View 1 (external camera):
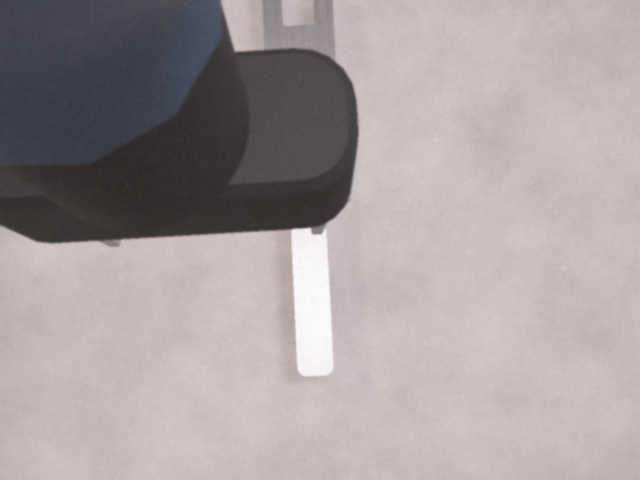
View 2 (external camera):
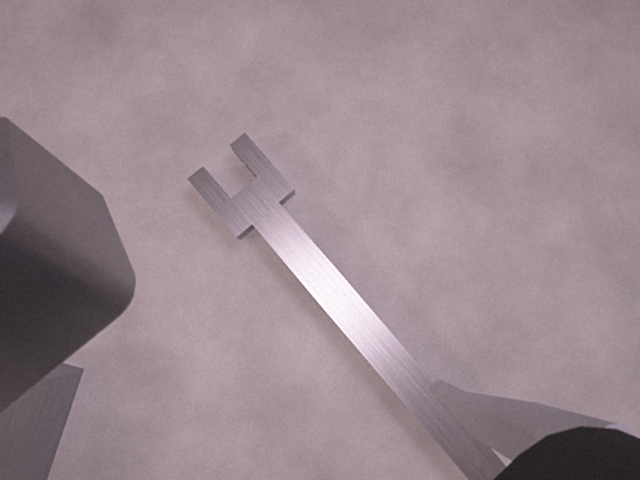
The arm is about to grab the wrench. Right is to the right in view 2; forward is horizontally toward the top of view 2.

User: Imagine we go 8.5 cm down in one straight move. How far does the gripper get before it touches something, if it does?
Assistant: About 6.9 cm
